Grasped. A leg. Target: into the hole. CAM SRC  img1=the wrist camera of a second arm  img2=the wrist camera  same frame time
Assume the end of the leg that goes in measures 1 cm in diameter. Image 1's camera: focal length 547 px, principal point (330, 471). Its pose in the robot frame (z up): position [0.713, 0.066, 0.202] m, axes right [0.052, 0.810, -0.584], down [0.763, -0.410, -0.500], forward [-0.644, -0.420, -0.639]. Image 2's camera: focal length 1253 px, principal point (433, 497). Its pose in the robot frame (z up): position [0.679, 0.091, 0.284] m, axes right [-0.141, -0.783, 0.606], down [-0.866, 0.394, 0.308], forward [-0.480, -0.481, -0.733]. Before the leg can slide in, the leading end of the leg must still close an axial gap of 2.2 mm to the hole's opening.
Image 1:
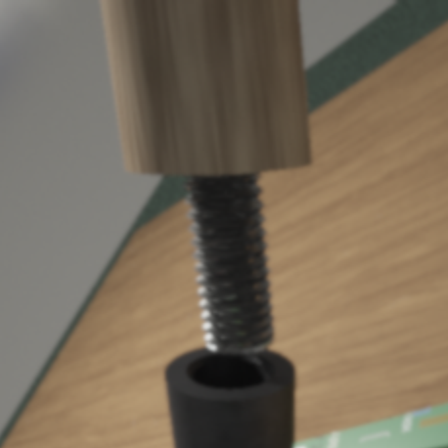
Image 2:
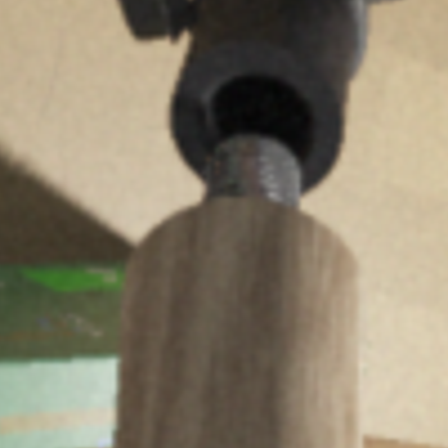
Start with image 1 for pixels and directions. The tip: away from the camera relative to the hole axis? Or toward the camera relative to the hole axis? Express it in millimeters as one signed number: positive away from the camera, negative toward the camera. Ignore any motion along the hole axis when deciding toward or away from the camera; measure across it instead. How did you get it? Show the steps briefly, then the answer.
Image 1: tip at (241, 342), hole at (231, 369)
Image 2: tip at (253, 176), hole at (256, 127)
Let g be the gap along the axis, d the offset away from image 1's camera, and s the offset to the right in image 1
s ≈ 1.6 mm
In image 1 it looks 3.7 mm out along the axis: 0.91 g + 0.42 d = 3.7
In image 2 it looks 4.9 mm out along the axis: 0.47 g + 0.77 d + 0.44 s = 4.9
Solving: g = 2.2 mm, d = 4.1 mm
Final answer: 4.1

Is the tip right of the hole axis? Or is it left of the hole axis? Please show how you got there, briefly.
Tip at (241, 342), hole at (231, 369)
Gap along the axis ≈ 2.2 mm
Pushed straight in, it lands at (241, 356)
Its miss has a component of 11.3 px right
Scale that way ≈ 7.2 px/mm
Offset = 11.3 / 7.2 = 1.6 mm
Final answer: Right

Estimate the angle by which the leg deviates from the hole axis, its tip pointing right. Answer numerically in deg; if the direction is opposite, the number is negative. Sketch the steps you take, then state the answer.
Tip at (241, 342)
30 mm back along its center line: (211, 82)
If it were straight, that would be at (229, 83)
The difference has a component of 18.5 px left
At about 9.23 px/mm, that's 18.5 / 9.23 = 2.0 mm
Its tail end leans asin(2.0 / 30) = 4° that way, so its tip points right
Final answer: 4

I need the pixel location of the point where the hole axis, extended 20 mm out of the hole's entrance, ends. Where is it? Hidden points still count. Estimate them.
(222, 211)

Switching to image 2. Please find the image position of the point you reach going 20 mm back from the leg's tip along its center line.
(247, 290)

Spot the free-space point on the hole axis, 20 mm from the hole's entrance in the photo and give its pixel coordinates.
(234, 231)

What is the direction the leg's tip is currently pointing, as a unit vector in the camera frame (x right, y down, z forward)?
[-0.08, -0.70, 0.71]

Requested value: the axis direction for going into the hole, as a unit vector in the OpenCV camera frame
[0.00, -0.68, 0.73]

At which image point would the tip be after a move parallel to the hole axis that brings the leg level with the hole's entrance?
(255, 166)
